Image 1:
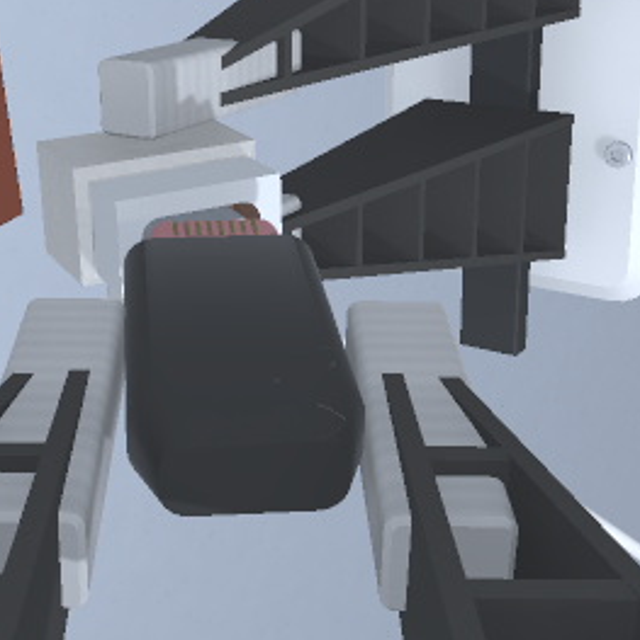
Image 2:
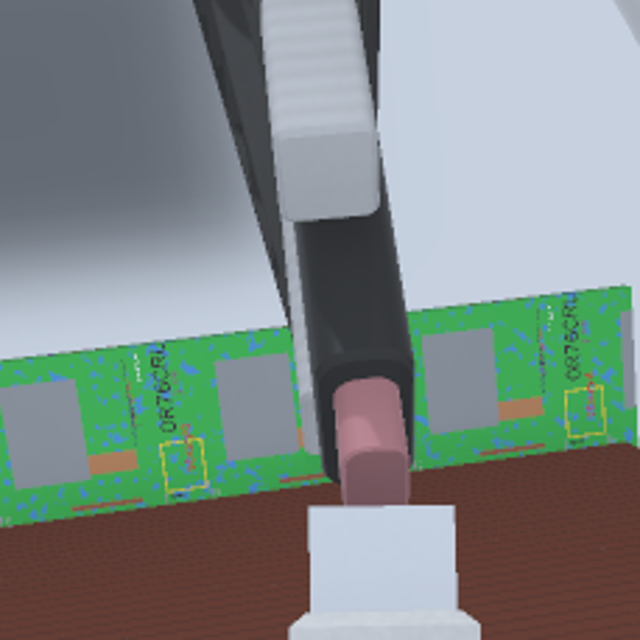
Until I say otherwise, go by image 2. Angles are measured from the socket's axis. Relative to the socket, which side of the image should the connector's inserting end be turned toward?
Left
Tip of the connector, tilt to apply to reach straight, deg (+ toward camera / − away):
-20°
